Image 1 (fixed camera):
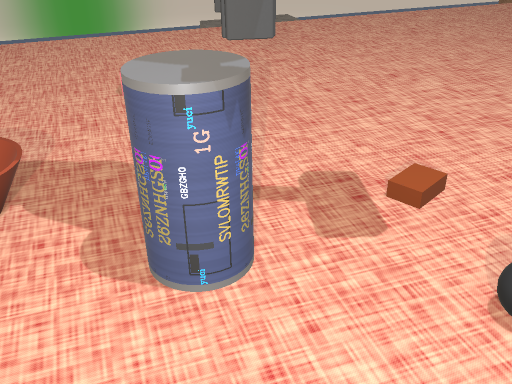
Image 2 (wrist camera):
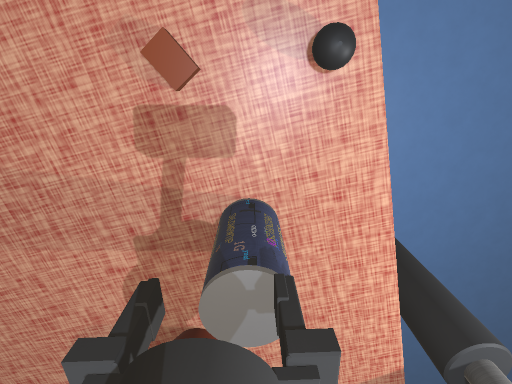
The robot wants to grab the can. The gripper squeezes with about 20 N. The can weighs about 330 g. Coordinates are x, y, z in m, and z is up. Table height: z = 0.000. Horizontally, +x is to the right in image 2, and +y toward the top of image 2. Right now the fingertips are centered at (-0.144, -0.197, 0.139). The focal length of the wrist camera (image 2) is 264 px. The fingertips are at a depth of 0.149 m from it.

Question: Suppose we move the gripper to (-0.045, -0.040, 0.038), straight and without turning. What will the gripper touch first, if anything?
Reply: Nothing
